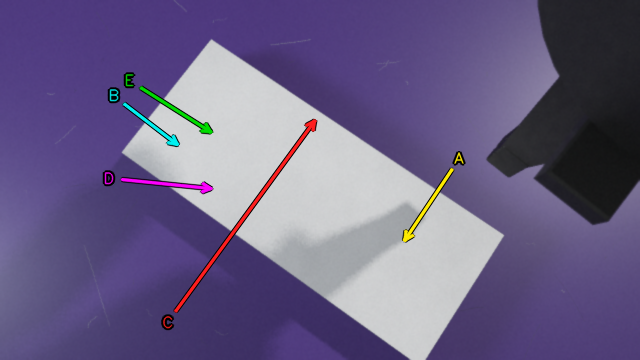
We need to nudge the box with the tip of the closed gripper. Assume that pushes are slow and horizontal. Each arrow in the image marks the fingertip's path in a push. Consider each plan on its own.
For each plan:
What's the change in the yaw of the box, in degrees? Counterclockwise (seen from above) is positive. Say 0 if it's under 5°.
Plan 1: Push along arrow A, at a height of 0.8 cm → -17
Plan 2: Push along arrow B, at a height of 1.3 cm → 0
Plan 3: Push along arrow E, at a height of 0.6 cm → 0
